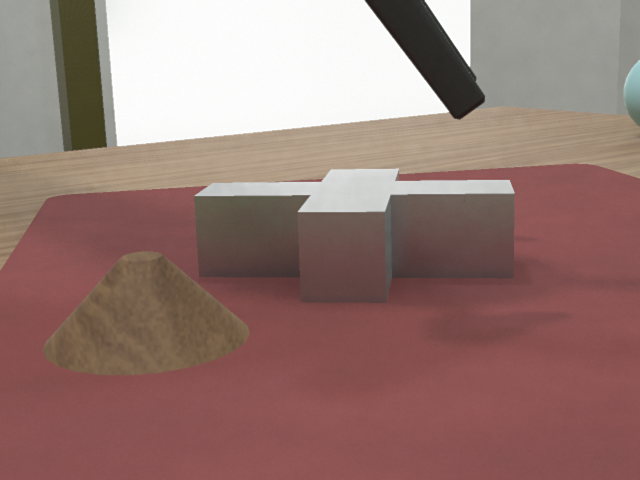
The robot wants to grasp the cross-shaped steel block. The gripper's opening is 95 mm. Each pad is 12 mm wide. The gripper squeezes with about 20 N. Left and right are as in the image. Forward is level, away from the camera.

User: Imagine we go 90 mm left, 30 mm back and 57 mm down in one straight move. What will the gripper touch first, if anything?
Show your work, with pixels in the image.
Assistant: Path of the gripper's tip: [468, 97] to [222, 280]
Height above the table: 64 mm to 7 mm
After 60 mm, a finger hits the cross-shaped steel block at [343, 177].
Answer: The cross-shaped steel block
